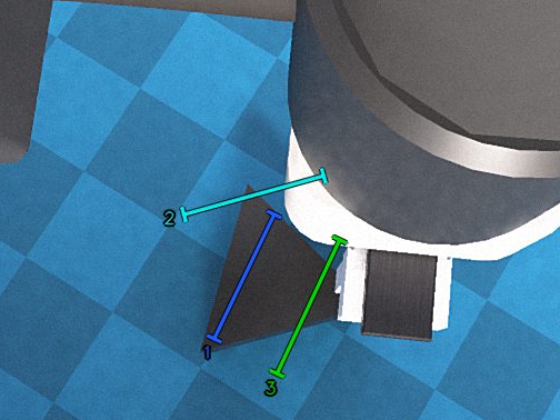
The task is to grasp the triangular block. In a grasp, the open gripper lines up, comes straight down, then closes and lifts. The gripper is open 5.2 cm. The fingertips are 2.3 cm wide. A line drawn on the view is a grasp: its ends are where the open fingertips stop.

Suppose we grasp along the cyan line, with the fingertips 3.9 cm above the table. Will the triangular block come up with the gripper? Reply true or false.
false
